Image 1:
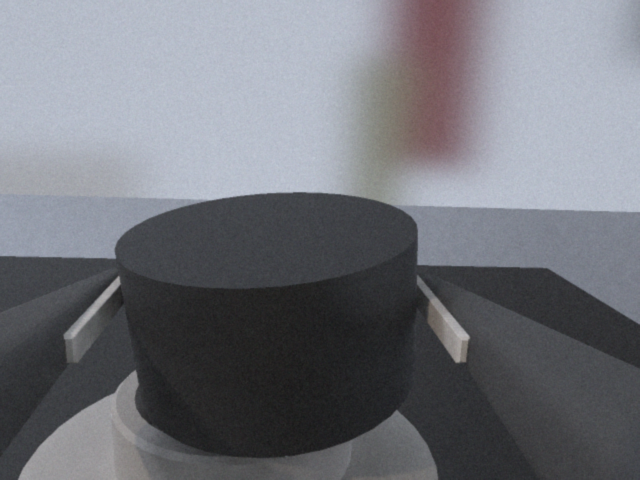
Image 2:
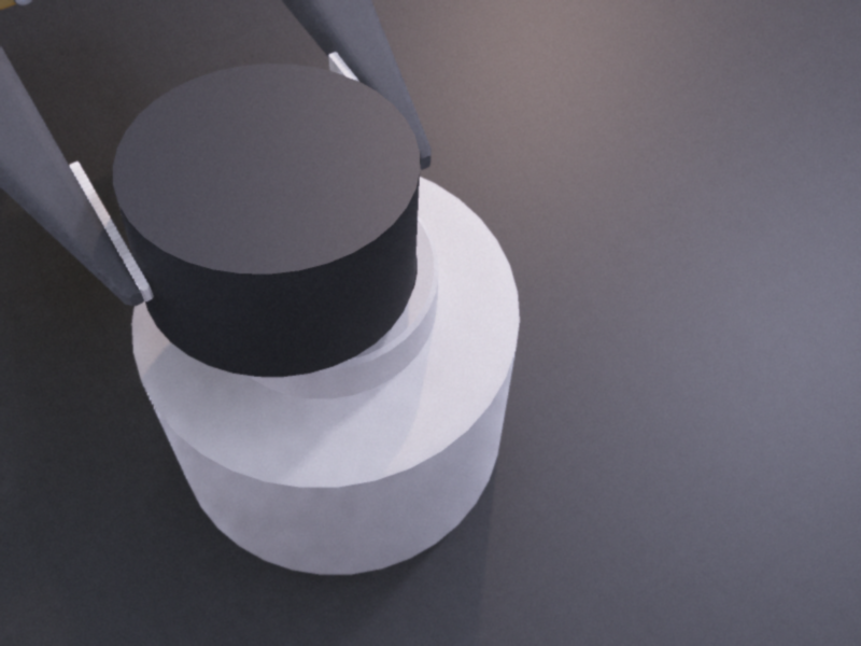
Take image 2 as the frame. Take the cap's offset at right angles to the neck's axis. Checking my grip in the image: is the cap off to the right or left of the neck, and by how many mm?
Left, 8 mm
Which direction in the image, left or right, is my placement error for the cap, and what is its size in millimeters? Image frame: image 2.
Left, 8 mm
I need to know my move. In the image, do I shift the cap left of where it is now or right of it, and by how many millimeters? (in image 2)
Right of it, 8 mm
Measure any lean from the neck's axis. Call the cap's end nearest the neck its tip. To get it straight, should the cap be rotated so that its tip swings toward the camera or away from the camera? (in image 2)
Away from the camera
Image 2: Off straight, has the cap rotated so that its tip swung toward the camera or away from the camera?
Toward the camera
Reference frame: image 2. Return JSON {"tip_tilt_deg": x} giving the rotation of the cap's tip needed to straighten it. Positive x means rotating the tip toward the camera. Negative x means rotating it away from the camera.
{"tip_tilt_deg": -7}
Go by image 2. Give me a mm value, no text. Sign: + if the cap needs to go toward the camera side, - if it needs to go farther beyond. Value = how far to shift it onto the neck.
-2
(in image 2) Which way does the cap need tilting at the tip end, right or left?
Right
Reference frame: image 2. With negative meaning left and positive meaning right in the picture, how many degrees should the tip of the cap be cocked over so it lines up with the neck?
3°
